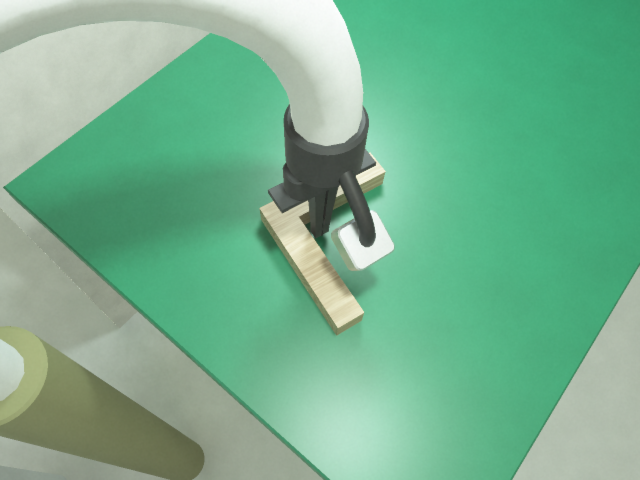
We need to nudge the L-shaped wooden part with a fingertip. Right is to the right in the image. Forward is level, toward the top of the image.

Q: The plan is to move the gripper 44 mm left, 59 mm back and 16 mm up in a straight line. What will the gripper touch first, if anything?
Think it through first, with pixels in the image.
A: Path of the gripper's tip: [319, 232] to [274, 278]
Height above the table: 6 mm to 22 mm
After 7 mm, a finger hits the L-shaped wooden part at [311, 236].
Answer: The L-shaped wooden part
